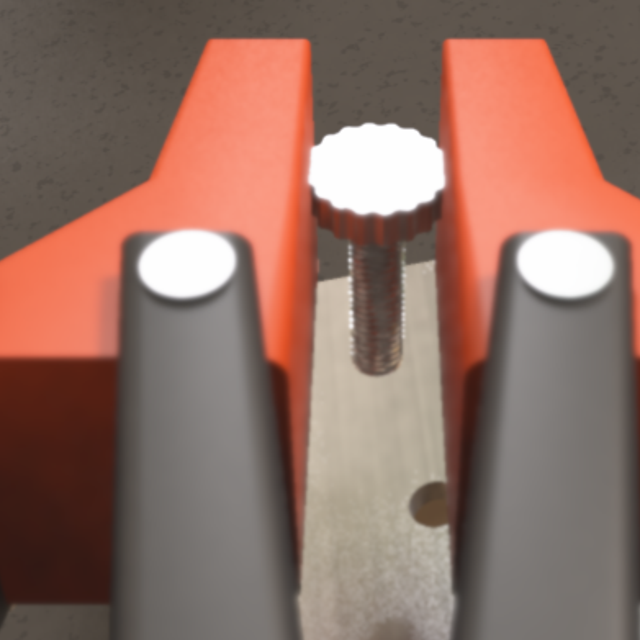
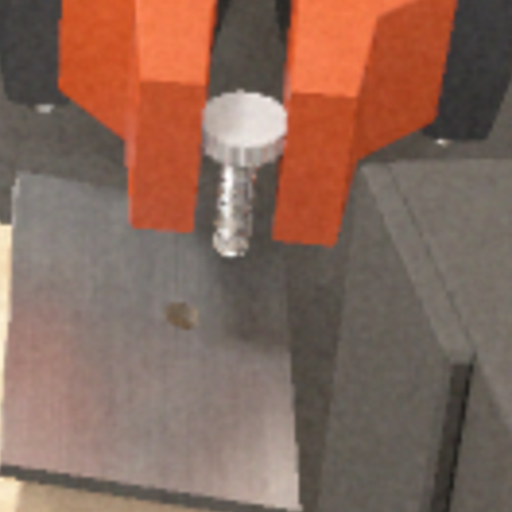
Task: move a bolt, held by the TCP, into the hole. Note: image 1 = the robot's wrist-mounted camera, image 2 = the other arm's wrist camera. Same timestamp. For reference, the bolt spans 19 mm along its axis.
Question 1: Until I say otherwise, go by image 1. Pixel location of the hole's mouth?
[436, 504]
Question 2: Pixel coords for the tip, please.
[376, 358]
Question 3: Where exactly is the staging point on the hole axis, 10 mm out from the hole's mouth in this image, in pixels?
[416, 423]
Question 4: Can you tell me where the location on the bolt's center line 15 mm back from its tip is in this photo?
[376, 206]
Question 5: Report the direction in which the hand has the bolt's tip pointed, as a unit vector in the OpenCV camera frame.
[0.00, 0.79, 0.61]
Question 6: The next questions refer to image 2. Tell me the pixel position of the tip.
[230, 245]
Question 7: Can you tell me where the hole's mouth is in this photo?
[182, 315]
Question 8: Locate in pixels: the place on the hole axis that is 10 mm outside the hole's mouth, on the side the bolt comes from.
[202, 255]
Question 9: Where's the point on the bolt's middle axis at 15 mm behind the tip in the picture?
[241, 143]
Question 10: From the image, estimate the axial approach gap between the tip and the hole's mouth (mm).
15 mm
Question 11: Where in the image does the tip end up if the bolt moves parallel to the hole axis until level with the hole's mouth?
[199, 335]
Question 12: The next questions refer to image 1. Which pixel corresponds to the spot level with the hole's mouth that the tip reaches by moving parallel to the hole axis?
[407, 480]
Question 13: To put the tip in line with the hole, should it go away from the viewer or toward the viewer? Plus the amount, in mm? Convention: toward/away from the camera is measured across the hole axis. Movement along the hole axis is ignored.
toward, 3 mm
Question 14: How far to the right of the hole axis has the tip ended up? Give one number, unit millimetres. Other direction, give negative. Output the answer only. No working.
-2
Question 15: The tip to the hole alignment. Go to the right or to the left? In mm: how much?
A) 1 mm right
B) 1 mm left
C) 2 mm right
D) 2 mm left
C
